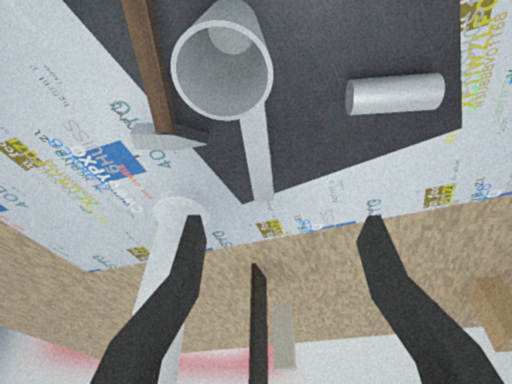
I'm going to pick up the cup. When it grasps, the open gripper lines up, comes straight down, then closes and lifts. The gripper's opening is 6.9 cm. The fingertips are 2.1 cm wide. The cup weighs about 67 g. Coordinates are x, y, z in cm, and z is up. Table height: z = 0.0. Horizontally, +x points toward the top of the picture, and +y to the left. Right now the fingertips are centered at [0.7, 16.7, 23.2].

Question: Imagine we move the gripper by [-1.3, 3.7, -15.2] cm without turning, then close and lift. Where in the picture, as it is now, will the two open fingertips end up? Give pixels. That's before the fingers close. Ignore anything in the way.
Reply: [186, 88] and [268, 88]

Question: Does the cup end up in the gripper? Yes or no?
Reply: No
